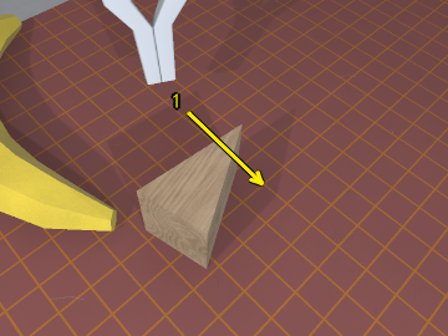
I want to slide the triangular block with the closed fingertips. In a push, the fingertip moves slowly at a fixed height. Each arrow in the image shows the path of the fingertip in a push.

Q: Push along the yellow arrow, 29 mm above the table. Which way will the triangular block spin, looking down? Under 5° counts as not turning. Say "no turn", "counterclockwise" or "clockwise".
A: clockwise
